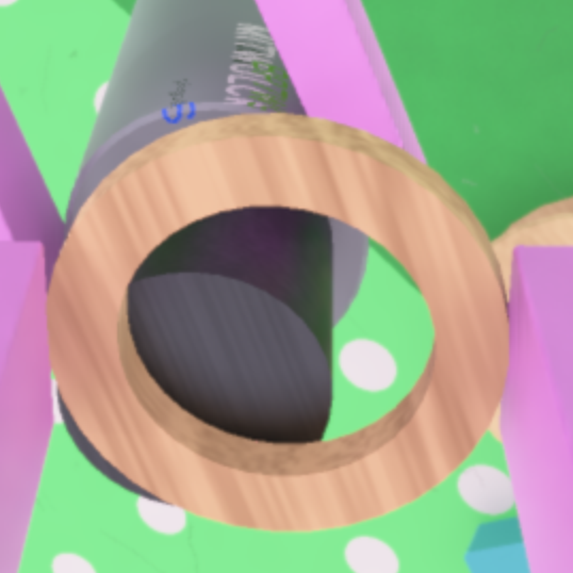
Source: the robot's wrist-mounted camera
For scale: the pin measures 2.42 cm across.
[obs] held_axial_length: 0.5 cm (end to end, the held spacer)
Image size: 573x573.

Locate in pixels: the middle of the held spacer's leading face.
[280, 317]

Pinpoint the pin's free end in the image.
[194, 394]

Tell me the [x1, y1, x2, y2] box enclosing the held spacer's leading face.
[57, 112, 505, 497]

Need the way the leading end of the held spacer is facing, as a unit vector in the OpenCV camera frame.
[0.09, -0.46, 0.88]

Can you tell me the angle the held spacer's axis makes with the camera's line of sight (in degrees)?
32

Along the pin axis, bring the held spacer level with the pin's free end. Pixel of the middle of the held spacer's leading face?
[280, 309]

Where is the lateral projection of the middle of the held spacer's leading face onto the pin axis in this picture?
[193, 403]

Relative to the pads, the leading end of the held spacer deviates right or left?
right

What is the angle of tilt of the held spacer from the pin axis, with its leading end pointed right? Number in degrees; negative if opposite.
3

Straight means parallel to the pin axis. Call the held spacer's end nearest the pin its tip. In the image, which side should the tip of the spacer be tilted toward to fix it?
Left

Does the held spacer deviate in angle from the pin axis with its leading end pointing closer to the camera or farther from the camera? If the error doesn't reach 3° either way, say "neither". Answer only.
neither

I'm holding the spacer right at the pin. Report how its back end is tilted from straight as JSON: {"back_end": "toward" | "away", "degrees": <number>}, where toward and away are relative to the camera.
{"back_end": "away", "degrees": 2}

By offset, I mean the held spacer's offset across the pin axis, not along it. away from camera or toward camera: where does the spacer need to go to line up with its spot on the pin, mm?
away from camera, 9.4 mm

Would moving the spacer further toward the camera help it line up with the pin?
No

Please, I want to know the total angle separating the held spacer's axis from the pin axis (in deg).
4
